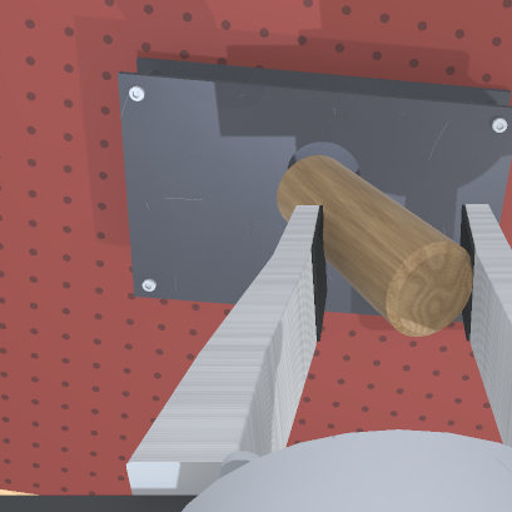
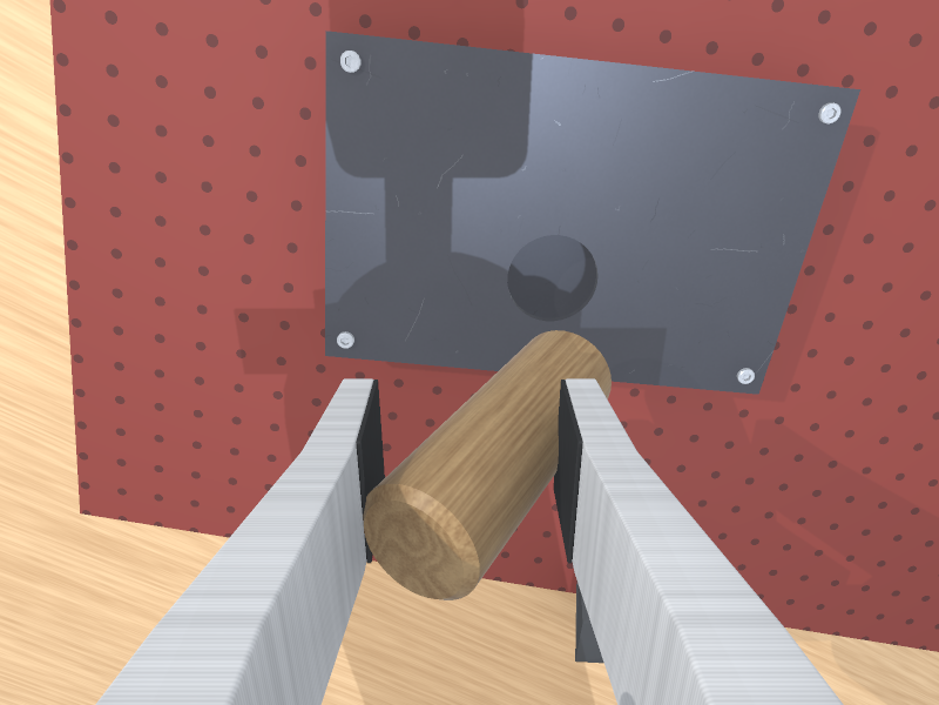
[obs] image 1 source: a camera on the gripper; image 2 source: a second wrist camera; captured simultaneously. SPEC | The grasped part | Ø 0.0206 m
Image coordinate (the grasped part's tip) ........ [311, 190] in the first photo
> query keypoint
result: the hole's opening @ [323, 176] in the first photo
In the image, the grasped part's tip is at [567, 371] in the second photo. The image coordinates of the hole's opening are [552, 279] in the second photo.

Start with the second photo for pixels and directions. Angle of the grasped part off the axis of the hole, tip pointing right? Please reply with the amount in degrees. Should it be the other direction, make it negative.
29
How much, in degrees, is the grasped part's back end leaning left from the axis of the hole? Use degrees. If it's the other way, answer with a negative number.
29
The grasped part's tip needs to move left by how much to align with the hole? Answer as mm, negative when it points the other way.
-3.3
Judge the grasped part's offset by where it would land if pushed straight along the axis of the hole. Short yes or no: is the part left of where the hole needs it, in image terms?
Yes
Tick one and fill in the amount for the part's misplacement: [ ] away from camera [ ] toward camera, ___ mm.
Away from camera, 9.4 mm
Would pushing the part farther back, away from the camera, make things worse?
Yes
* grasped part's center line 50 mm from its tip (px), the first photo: [410, 272]
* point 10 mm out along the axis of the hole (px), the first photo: [320, 189]
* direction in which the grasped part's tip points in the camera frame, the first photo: [-0.49, -0.33, 0.81]
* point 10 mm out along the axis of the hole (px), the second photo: [557, 293]
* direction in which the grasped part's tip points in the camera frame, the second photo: [0.49, -0.41, 0.77]
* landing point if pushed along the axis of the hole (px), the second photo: [550, 316]
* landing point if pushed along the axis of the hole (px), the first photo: [321, 146]
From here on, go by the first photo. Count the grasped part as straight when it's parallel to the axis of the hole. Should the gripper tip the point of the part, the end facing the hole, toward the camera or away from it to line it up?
Toward the camera
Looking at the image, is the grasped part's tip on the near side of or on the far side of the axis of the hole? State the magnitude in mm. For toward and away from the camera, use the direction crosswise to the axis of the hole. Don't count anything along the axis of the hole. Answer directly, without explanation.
near side, 9.7 mm
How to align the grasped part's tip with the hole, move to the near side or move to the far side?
far side
